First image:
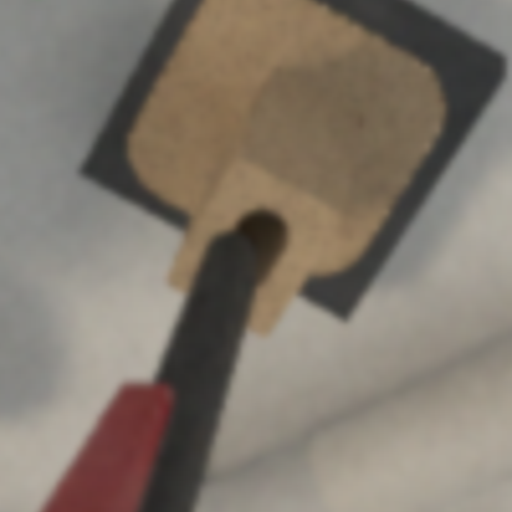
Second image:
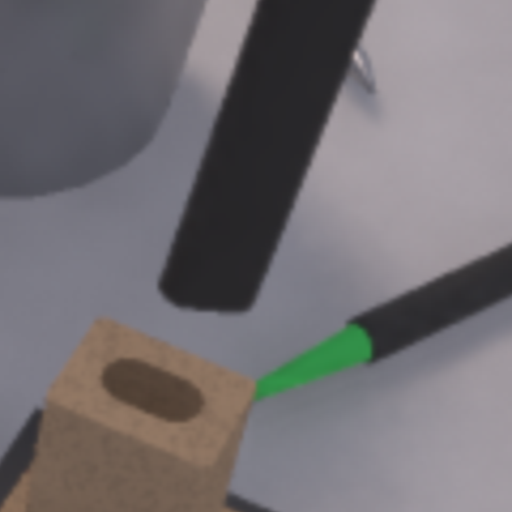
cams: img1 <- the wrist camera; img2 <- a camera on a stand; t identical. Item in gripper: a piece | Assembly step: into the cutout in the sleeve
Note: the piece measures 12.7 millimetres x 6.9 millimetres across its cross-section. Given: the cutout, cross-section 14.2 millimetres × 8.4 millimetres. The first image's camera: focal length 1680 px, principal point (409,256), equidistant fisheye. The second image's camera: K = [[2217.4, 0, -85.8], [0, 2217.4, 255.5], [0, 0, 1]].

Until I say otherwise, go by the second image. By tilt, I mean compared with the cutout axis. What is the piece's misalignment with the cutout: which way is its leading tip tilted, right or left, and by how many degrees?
Left, 4.9 degrees
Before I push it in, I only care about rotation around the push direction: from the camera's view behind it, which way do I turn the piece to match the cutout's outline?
Clockwise
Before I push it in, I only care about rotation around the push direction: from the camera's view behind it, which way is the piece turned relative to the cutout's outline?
Counterclockwise
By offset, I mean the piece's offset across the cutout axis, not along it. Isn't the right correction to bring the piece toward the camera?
Yes
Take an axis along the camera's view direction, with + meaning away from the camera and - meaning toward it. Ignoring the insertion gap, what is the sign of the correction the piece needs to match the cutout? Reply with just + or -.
-
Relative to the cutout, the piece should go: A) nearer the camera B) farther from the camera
A
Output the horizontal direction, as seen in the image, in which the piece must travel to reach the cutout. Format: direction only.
left
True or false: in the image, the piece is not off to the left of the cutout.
True
